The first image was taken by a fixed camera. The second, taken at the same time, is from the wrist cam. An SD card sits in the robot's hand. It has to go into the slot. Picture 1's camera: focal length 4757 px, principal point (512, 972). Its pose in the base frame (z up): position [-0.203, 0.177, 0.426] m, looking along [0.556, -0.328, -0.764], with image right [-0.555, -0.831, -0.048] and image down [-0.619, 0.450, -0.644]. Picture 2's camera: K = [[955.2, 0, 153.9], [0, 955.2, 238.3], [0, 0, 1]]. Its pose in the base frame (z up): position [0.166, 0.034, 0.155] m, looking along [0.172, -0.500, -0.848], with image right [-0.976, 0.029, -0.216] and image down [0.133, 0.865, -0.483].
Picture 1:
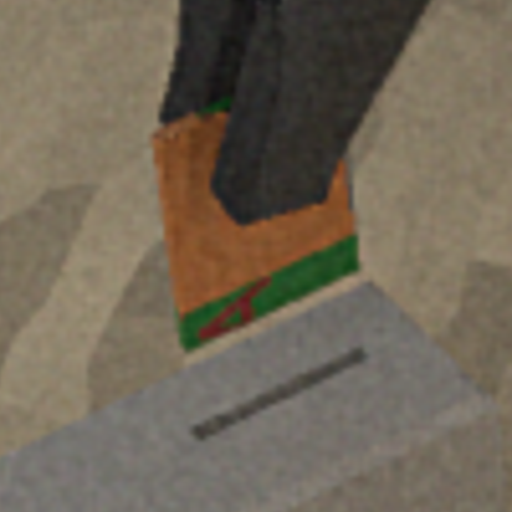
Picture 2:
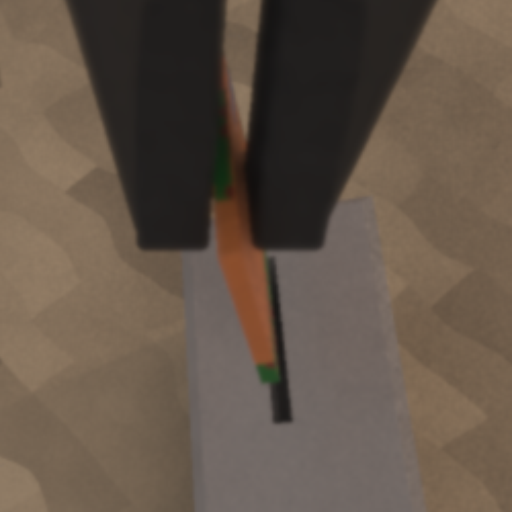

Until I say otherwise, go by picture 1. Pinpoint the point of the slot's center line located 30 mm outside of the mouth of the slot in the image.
(257, 202)
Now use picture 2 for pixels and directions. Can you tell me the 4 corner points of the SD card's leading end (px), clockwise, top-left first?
(245, 209), (262, 207), (279, 382), (261, 384)
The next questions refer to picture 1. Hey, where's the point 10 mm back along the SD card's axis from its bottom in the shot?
(263, 243)
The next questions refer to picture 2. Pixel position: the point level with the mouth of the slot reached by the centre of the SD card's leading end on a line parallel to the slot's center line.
(274, 335)
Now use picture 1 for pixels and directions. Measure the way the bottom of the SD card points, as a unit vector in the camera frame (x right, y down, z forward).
[0.05, 0.65, 0.76]
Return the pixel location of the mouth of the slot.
(279, 393)
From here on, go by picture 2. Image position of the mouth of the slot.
(274, 336)
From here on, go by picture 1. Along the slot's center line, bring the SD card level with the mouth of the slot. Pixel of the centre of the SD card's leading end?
(280, 393)
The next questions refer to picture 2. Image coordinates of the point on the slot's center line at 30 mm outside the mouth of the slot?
(243, 226)
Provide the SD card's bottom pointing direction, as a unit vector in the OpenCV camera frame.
[0.22, 0.48, 0.85]
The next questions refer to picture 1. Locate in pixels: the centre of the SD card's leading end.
(270, 308)
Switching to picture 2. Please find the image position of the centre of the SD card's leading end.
(262, 291)
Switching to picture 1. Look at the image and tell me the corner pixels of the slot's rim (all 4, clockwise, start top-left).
(187, 429), (359, 346), (370, 357), (198, 441)
